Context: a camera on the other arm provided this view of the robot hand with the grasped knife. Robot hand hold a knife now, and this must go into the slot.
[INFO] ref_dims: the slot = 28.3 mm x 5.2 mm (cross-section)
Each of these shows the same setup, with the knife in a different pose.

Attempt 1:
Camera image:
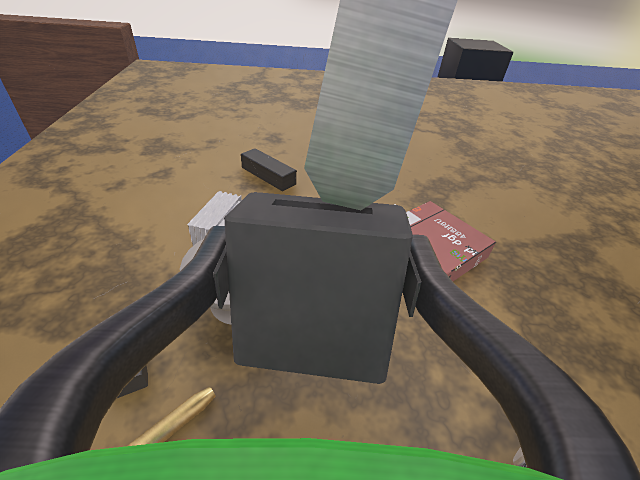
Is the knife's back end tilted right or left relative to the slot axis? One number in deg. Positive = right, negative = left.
10.0
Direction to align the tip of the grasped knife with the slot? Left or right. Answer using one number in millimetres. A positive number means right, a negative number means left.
-5.4
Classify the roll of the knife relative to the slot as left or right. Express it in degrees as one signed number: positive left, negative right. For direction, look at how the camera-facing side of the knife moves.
-5.4
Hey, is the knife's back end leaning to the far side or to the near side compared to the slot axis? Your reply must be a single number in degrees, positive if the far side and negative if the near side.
-0.3
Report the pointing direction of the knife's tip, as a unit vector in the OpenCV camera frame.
[-0.23, 0.87, 0.43]

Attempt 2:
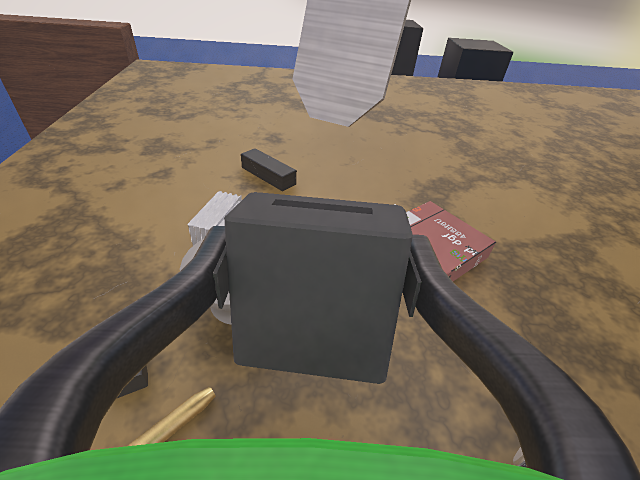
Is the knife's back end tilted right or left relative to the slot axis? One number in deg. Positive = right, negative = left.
9.8
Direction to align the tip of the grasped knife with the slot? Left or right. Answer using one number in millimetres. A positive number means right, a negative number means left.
-0.4
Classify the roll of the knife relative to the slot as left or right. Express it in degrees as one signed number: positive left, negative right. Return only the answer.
18.7
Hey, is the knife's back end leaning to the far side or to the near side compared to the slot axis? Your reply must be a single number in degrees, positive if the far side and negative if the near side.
6.0
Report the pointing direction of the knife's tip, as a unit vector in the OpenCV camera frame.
[-0.23, 0.92, 0.33]
